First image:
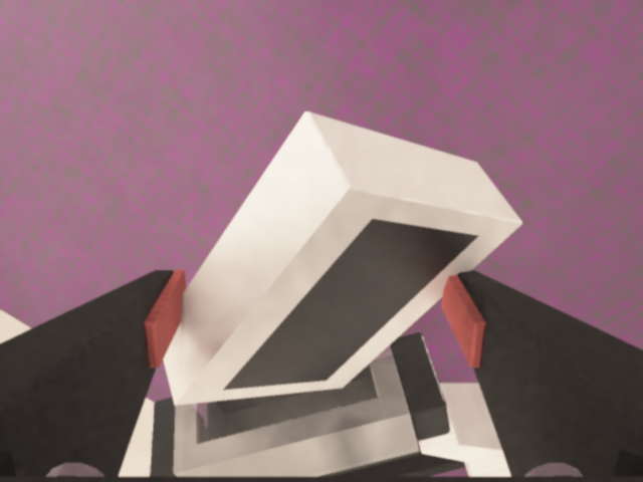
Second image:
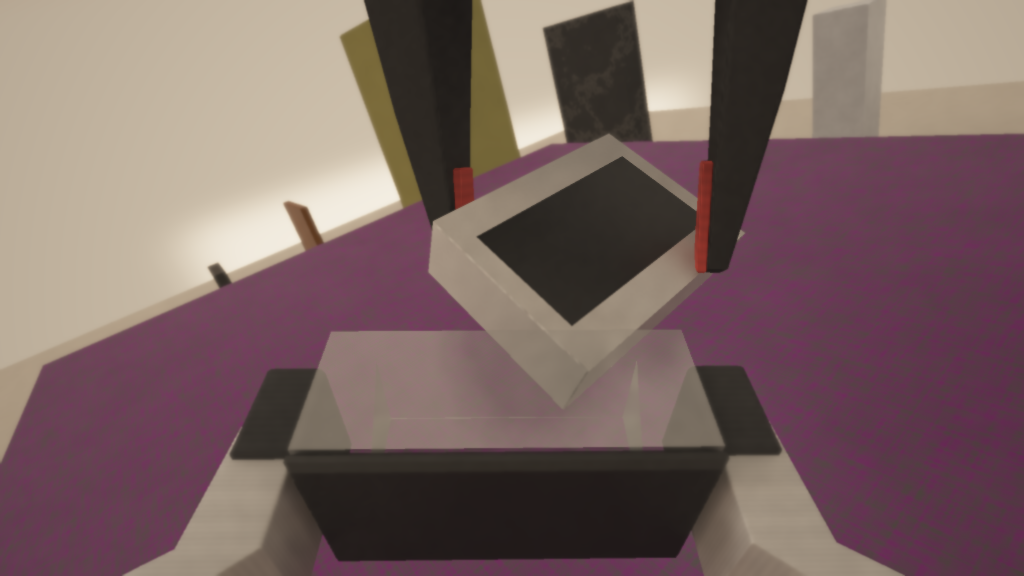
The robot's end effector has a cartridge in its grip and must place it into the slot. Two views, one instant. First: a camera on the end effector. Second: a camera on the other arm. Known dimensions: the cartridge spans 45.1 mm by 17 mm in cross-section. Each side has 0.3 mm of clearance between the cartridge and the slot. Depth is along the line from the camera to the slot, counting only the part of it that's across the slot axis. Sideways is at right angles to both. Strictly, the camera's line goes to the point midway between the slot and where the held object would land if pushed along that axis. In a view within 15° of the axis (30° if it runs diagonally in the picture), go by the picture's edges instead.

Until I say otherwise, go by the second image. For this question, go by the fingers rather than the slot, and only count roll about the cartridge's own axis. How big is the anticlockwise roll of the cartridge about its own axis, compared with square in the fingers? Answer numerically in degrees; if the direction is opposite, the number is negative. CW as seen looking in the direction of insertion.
25
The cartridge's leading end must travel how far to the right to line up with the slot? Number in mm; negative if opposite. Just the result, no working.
2.1
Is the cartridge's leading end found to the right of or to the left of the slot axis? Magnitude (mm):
2.1 mm left
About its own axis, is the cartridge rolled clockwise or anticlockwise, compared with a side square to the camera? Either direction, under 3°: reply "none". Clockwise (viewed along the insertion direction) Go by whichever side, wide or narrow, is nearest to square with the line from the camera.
clockwise
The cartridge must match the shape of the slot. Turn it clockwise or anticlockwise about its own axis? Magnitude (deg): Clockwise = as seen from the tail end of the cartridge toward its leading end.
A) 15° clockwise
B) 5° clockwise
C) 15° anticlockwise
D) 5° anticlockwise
A
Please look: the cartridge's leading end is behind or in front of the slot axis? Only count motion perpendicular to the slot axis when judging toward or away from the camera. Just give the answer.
in front
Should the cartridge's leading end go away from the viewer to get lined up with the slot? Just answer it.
yes
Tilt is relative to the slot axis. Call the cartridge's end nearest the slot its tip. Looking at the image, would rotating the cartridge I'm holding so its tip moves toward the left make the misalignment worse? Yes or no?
Yes
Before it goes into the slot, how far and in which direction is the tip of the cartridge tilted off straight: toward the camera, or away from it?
2° away from the camera
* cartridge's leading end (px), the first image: x=255, y=363
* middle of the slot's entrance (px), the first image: x=283, y=387
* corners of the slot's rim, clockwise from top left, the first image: x=198, y=379, x=362, y=336, x=377, y=395, x=198, y=441
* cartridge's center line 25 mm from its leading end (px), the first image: x=312, y=299
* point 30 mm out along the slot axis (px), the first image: x=245, y=321
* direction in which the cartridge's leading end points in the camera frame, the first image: [-0.53, 0.65, 0.55]
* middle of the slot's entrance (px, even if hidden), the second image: x=507, y=387
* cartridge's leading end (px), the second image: x=496, y=315
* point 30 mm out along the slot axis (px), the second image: x=506, y=283
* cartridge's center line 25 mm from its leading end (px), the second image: x=573, y=262
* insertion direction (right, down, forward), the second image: [0.01, 0.65, -0.76]
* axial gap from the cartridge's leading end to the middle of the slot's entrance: 17.1 mm
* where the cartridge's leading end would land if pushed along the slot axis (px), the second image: x=495, y=379
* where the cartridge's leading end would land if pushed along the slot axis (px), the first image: x=276, y=397
